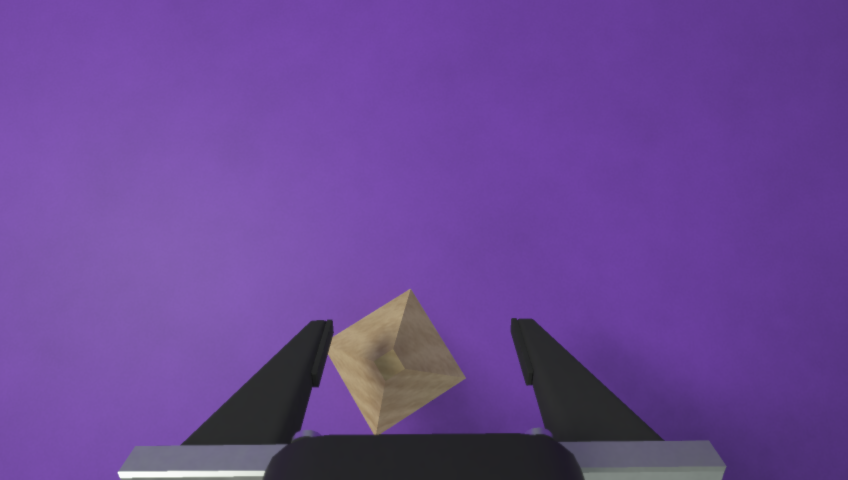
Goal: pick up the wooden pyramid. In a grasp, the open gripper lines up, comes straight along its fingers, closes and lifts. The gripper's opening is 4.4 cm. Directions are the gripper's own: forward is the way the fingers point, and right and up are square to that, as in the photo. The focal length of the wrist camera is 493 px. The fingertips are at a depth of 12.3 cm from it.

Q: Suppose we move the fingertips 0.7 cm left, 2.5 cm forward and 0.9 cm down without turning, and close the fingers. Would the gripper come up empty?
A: Yes
